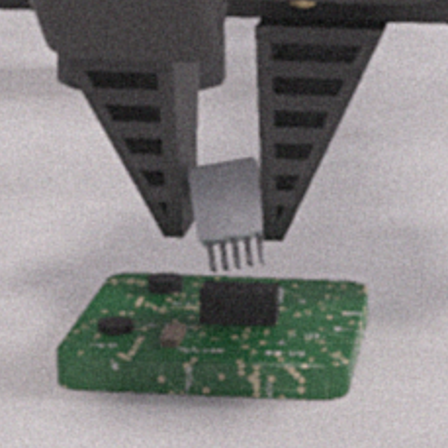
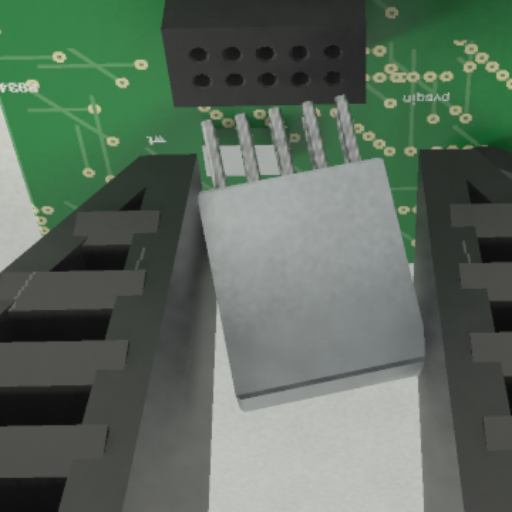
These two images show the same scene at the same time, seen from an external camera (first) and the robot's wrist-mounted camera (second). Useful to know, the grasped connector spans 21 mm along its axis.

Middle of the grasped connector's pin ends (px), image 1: (238, 267)
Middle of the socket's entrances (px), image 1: (239, 287)
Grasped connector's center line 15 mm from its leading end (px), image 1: (227, 195)
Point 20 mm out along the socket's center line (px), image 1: (239, 189)
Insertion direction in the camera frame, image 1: [-0.02, 0.94, 0.34]
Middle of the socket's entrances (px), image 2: (266, 67)
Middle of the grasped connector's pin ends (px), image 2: (275, 116)
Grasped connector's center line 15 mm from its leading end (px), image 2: (315, 303)
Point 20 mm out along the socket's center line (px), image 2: (256, 262)
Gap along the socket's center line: 3.4 mm
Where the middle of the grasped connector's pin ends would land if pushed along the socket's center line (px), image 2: (276, 88)
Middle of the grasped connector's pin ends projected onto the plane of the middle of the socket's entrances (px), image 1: (238, 284)

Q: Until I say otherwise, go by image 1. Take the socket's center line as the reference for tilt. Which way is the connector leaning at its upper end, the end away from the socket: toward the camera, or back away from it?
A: Back away from it

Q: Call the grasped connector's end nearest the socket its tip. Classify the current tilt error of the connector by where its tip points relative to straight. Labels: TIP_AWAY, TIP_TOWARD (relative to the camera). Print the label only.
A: TIP_TOWARD

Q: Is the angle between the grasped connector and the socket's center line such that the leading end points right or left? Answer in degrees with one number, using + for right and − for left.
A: 7.7

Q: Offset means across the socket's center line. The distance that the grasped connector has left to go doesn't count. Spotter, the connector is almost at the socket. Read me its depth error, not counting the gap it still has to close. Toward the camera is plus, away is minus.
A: -2.1 mm

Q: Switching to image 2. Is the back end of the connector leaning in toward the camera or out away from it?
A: away

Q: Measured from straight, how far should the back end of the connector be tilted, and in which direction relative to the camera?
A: 24.7°, toward the camera
